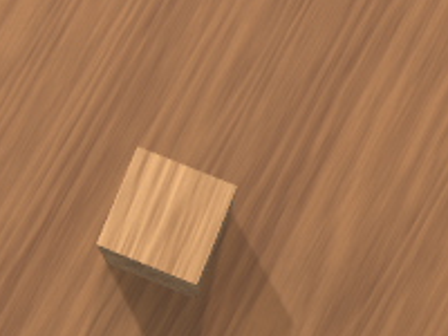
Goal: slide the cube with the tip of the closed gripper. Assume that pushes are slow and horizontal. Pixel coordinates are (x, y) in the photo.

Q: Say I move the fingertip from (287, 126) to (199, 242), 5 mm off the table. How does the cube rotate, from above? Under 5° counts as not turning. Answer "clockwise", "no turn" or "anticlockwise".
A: clockwise
